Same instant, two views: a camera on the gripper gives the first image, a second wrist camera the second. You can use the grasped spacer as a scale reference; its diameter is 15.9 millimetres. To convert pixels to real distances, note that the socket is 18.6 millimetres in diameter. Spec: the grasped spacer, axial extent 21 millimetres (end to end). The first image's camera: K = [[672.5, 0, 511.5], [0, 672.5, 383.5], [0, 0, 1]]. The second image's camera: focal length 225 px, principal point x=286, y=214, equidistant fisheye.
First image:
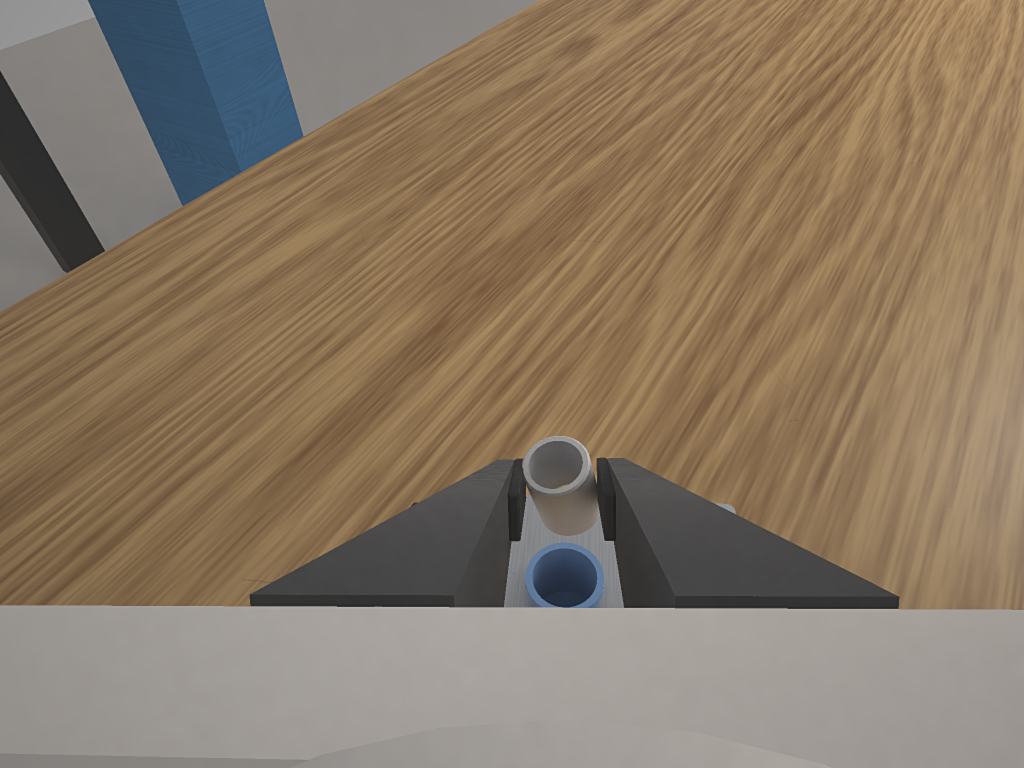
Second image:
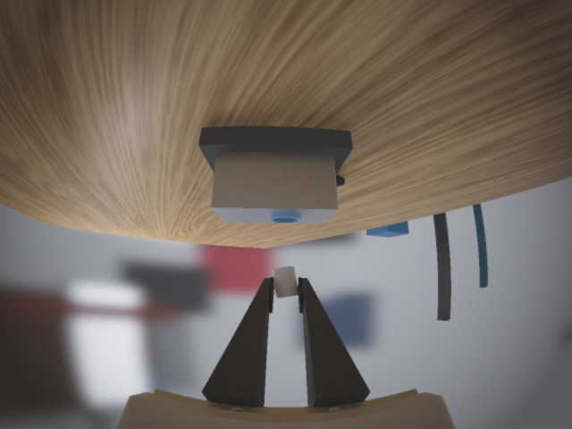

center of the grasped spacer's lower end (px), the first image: x=569, y=506
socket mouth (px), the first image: x=564, y=576
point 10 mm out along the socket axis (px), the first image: x=564, y=558
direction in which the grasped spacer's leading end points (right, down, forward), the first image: [0.23, 0.60, 0.77]
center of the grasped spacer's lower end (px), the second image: x=283, y=268
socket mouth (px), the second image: x=285, y=220
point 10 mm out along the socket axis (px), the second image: x=285, y=233
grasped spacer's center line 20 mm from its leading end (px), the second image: x=287, y=295
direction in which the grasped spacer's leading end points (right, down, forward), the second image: [-0.16, -0.93, 0.34]
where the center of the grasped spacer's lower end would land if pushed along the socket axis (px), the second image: x=283, y=220
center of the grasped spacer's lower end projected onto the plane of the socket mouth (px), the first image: x=570, y=576

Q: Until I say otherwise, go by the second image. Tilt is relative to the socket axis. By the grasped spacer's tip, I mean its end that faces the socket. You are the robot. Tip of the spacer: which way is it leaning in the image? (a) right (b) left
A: b

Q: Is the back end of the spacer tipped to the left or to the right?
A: right

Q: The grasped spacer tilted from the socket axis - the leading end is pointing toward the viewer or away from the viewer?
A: away

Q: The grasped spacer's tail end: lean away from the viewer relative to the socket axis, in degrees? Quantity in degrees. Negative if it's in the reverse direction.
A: -7

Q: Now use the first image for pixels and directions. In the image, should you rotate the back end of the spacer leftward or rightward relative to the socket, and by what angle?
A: Rightward, 9°

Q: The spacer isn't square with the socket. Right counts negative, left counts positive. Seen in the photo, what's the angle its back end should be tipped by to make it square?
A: -9°

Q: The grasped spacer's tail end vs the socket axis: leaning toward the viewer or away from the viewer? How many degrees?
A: toward, 7°

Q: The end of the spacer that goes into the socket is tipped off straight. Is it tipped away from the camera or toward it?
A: away
